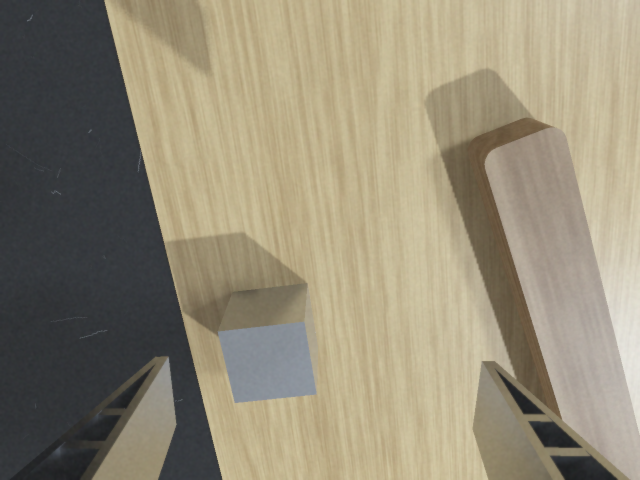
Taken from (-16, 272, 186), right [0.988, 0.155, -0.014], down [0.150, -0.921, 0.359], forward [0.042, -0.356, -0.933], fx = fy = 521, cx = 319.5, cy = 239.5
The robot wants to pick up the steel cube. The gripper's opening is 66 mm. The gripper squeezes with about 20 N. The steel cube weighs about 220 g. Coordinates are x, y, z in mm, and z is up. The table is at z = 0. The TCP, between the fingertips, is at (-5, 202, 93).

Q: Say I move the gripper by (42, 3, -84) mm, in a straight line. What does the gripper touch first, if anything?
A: The hammer

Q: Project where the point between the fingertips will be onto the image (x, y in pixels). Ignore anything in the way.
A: (438, 257)

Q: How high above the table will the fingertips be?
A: 8 mm

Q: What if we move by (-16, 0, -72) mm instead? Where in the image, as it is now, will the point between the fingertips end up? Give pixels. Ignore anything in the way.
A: (279, 255)

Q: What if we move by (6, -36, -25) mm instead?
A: (325, 443)
